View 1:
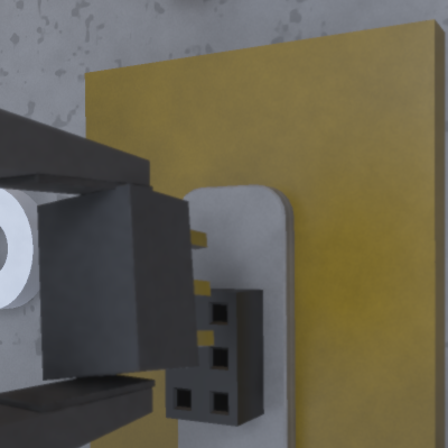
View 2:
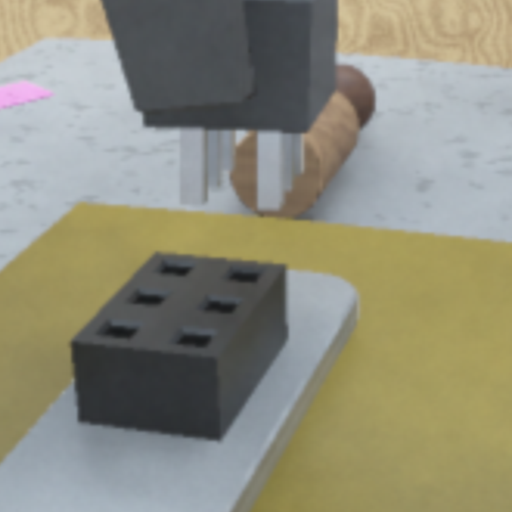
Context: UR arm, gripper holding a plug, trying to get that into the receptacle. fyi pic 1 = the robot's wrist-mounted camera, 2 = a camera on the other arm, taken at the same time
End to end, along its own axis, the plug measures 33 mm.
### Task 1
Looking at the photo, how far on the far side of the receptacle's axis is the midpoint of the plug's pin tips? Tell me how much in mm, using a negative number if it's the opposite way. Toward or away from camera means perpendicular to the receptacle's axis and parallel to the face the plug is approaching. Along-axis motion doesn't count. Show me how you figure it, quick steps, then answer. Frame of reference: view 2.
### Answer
View 2: leading end at (245, 186), receptacle at (183, 300)
View 1: leading end at (184, 292), receptacle at (199, 356)
Let g be the gap along the axis, d the offset away from view 2's camera, and s the offset to the right in view 2
s ≈ 10.6 mm
In view 2 it looks 18.2 mm out along the axis: 0.91 g + 0.41 d - 0.01 s = 18.2
In view 1 it looks -16.4 mm across the axis (down is positive): -1.0 d - 0.08 s = -16.4
Solving: g = 13.1 mm, d = 15.6 mm
=> +15.6
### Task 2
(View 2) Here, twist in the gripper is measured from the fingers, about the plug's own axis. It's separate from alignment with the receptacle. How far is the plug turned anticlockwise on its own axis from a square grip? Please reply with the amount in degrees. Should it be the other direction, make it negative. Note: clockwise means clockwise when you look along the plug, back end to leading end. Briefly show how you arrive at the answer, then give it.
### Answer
Across its leading end, its midline runs from (198, 184) to (292, 188)
Square in the fingers, that would run from (200, 182) to (290, 190)
So it's rolled about 8° anticlockwise
=> +8
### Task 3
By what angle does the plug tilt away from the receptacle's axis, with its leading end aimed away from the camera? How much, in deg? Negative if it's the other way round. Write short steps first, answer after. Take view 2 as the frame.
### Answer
If it were straight, the plug would be seen about 70° from end-on
It's seen about 76° from end-on
Its back end leans 76 - 70 = 6° further from the camera, so its leading end points nearer to the camera
=> -6
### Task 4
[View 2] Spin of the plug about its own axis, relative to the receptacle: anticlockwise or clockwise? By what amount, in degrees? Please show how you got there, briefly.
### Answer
Across its leading end, its midline runs from (198, 184) to (292, 188)
Matched to the receptacle, that would run from (200, 182) to (290, 190)
So it's rolled about 8° anticlockwise
=> Anticlockwise, 8 degrees
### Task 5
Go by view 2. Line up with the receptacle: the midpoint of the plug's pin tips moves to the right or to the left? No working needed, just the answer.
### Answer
Left
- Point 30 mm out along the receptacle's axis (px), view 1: (122, 376)
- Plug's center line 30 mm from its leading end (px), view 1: (96, 284)
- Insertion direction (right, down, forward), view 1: [0.41, -0.03, 0.91]
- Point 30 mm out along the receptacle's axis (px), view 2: (174, 118)
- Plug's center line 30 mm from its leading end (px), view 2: (247, 5)
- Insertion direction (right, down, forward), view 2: [0.00, 0.84, 0.54]
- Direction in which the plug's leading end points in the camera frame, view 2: [-0.03, 0.89, 0.45]
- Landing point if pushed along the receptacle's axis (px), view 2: (247, 258)
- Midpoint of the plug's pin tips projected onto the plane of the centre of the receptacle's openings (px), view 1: (213, 289)
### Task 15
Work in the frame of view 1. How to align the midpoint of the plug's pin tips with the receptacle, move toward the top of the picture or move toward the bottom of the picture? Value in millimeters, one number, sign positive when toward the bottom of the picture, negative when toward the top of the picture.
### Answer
+17.1
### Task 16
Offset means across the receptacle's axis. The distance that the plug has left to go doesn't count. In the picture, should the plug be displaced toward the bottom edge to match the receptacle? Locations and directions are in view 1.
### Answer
Yes
